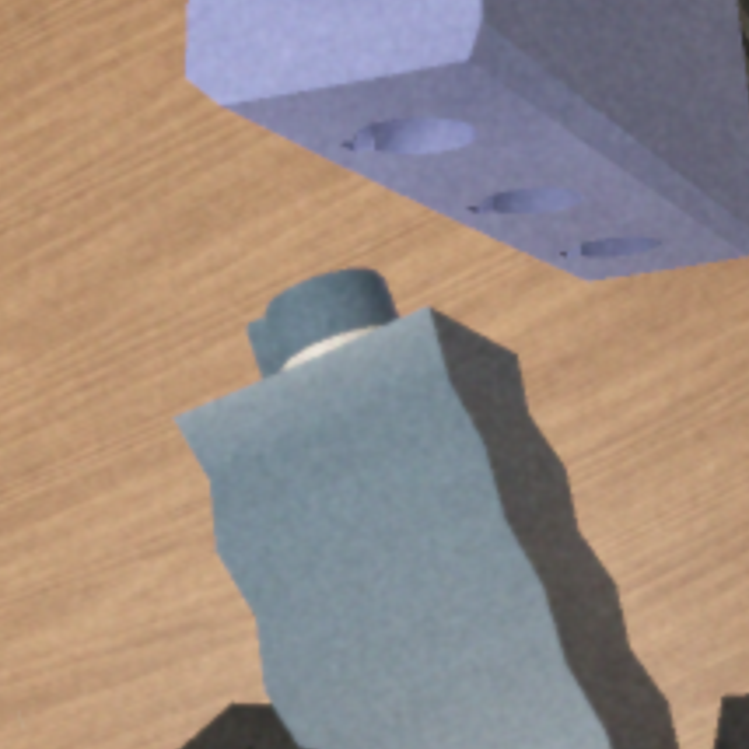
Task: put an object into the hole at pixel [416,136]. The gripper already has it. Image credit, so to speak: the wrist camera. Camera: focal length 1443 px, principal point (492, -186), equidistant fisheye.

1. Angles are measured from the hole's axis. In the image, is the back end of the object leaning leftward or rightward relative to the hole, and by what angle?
Rightward, 18°
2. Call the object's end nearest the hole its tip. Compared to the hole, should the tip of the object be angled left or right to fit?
Right.
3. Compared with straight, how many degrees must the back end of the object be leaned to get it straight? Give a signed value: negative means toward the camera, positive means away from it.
+9°
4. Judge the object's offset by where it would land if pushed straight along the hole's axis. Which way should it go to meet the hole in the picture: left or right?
Right
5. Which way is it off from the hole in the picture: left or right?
Left
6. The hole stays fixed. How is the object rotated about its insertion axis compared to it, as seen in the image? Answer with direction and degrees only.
clockwise 7 degrees
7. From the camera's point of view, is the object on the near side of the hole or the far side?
The near side.
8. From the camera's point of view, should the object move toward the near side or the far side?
Toward the far side.
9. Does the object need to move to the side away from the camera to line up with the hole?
Yes
